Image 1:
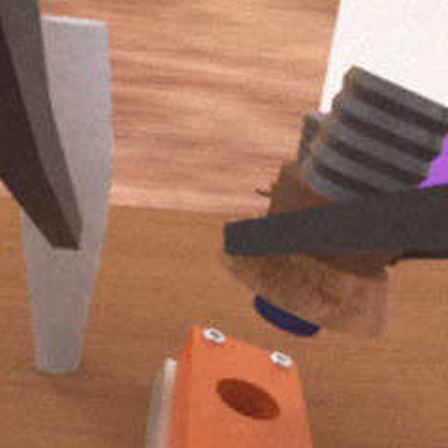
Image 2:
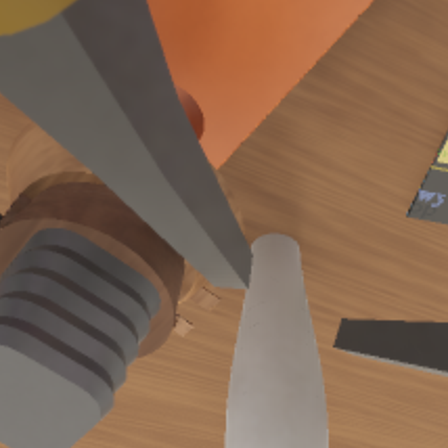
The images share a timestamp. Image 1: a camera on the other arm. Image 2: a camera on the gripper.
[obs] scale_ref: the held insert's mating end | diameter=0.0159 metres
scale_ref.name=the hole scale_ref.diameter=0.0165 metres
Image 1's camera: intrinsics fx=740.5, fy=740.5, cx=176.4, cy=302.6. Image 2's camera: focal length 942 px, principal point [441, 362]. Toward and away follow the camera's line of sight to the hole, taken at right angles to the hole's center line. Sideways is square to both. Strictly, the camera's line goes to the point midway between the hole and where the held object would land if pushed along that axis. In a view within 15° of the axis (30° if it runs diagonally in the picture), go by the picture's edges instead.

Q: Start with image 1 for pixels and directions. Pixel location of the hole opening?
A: [248, 398]
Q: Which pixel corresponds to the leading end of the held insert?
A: [284, 318]
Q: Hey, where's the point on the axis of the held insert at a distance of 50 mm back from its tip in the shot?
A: [395, 103]
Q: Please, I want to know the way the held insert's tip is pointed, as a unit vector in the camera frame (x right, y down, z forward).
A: [-0.38, 0.85, 0.37]
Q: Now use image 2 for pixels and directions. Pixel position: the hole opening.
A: [163, 116]
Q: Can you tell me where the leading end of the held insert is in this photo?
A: [143, 182]
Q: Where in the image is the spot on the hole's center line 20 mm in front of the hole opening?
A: [133, 175]
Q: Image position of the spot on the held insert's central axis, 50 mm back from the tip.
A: [27, 387]
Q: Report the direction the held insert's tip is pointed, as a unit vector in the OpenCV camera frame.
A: [0.12, -0.72, 0.69]
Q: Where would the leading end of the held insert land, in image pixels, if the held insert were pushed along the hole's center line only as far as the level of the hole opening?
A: [178, 110]
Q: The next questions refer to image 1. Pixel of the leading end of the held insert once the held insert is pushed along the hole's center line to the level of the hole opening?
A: [242, 404]
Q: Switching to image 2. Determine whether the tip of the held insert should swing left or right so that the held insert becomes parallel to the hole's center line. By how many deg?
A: left, 2.1 degrees
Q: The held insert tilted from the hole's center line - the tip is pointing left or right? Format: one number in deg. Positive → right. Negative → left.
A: 2.1
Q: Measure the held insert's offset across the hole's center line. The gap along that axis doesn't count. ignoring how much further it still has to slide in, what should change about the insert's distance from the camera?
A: make it farther
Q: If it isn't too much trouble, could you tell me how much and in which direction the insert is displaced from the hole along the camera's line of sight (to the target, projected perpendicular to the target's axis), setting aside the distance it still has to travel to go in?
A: 3.0 mm toward the camera
